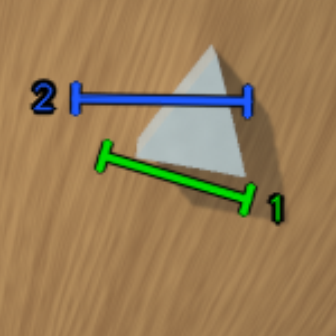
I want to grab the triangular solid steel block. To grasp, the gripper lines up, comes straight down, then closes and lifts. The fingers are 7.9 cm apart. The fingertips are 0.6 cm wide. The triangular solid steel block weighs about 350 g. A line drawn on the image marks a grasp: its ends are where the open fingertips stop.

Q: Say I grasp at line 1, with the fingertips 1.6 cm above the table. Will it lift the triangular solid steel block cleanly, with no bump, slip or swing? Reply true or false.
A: false
